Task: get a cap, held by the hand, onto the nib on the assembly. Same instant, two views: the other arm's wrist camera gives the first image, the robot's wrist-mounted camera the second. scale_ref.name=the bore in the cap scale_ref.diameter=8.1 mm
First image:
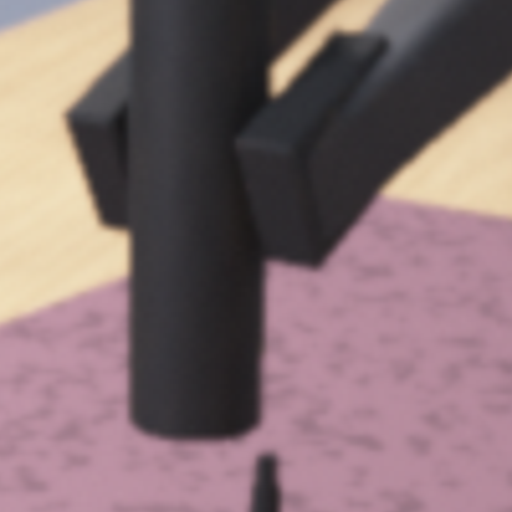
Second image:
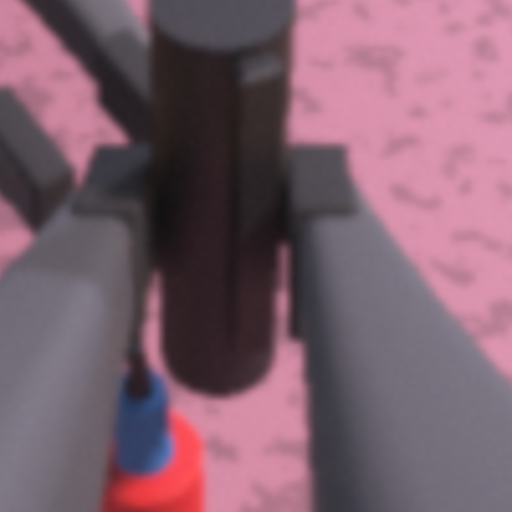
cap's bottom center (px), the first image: (195, 422)
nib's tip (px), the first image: (267, 457)
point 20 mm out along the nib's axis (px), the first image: (274, 226)
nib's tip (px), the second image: (135, 344)
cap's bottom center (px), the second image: (218, 351)
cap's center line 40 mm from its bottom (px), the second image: (221, 61)
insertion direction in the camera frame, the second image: [0.00, 0.74, 0.67]
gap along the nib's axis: 0.0008 m
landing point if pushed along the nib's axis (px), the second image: (218, 356)
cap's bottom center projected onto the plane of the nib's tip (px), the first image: (195, 430)

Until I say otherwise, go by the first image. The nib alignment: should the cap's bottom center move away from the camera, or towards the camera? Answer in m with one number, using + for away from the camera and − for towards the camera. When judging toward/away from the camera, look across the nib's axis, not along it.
-0.0060

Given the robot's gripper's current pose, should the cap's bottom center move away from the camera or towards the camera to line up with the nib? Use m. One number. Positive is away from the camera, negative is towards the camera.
-0.0060

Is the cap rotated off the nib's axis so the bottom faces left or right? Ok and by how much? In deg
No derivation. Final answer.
0 degrees

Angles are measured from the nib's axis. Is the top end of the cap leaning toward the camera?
No

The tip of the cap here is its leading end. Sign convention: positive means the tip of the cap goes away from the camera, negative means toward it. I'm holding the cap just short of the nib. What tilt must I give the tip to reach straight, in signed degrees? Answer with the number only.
2

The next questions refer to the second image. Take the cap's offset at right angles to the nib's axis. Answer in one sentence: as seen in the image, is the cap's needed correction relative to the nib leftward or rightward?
Its needed correction is leftward.

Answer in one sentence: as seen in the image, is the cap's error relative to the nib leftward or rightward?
Its error is rightward.

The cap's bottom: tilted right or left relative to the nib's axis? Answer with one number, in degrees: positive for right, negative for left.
-1

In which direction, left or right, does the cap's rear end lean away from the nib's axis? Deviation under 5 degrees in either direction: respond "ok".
ok
